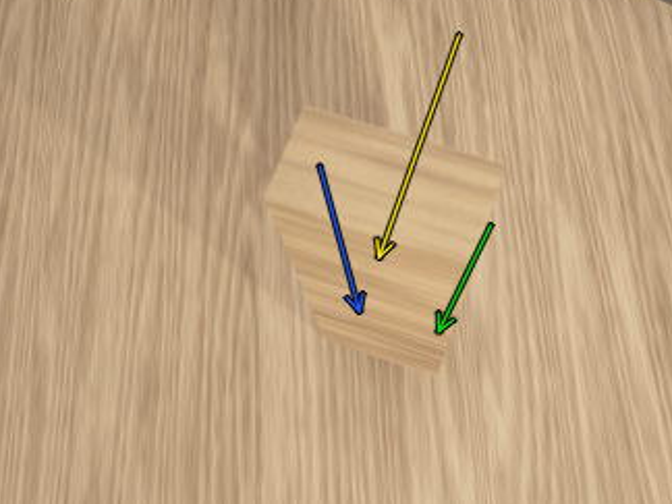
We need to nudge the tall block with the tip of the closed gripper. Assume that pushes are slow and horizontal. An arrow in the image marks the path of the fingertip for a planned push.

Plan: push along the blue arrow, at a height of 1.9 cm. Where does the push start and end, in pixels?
From [319, 165] to [359, 311]

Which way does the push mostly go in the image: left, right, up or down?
down

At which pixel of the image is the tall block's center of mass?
[388, 277]

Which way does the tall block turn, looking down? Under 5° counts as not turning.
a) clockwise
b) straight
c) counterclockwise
c
